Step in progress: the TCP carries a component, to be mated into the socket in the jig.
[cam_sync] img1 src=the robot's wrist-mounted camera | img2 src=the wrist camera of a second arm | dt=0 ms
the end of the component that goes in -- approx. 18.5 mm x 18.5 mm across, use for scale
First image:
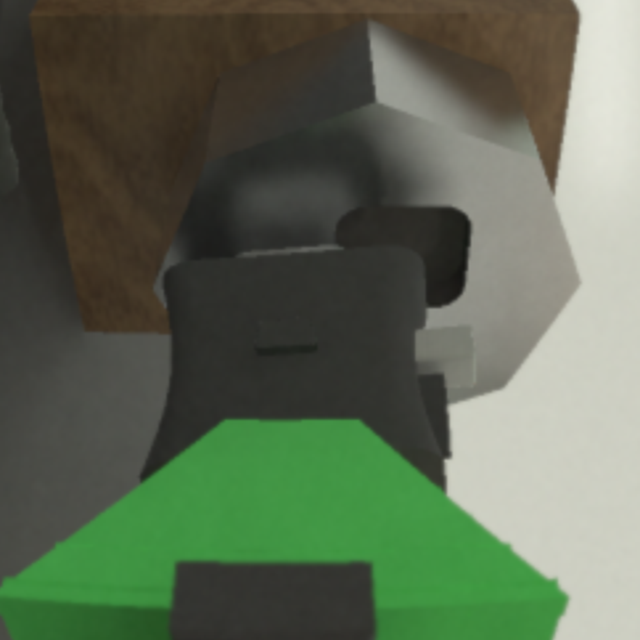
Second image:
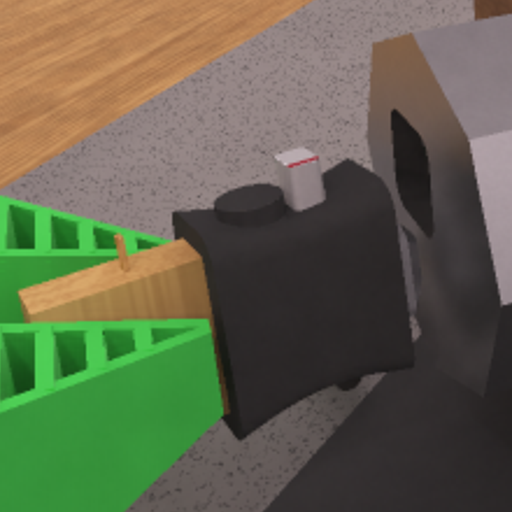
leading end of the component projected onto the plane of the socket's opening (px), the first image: (297,261)
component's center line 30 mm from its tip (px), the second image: (253,307)
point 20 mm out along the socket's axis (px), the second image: (304,198)
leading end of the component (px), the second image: (406,252)
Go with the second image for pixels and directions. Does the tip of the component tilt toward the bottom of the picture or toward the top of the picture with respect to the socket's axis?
up
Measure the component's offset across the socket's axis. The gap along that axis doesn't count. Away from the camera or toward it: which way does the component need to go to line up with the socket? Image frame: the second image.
toward
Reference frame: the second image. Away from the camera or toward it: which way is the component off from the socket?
away
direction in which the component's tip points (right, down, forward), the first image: [-0.03, -0.62, 0.78]
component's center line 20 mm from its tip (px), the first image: (296,380)
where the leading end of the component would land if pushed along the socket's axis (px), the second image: (417,249)
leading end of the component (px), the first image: (297,271)
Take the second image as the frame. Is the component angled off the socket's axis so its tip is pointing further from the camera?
yes
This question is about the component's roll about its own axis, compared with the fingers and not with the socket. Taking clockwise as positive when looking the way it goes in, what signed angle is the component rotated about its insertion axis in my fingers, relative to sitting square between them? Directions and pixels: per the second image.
-6.4°
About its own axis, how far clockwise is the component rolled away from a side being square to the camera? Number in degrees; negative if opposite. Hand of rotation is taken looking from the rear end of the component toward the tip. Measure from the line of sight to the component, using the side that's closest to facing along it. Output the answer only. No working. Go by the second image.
+27.2
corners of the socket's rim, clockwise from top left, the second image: (389,101), (427,143), (435,247), (397,198)
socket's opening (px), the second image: (411,172)
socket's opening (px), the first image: (402,259)
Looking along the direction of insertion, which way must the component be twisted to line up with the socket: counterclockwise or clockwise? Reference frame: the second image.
clockwise
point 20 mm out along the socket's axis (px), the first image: (413,352)
